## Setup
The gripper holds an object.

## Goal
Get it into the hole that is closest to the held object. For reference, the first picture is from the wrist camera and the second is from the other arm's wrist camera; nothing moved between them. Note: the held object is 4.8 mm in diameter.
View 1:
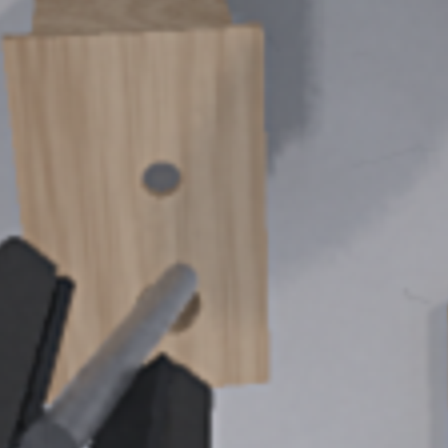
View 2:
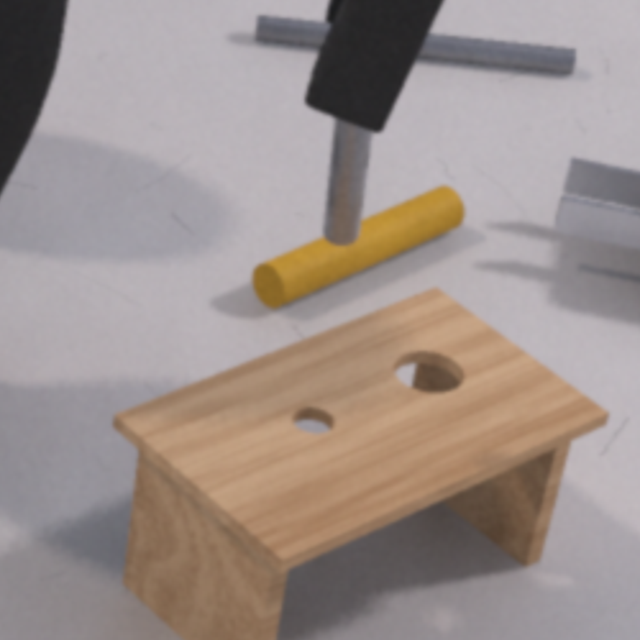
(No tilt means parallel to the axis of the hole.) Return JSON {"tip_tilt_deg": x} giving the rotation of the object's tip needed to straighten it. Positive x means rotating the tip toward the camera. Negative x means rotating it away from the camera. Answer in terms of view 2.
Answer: {"tip_tilt_deg": 21}

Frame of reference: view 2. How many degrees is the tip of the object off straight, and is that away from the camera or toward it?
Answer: 21°, away from the camera

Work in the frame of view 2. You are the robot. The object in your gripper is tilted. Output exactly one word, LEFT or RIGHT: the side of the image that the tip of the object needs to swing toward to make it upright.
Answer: LEFT

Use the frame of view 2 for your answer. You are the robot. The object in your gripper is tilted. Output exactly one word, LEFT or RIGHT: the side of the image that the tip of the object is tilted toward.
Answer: RIGHT

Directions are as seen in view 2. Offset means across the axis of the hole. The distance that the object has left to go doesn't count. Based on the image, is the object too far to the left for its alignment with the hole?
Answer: Yes

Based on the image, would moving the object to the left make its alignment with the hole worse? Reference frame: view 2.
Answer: Yes
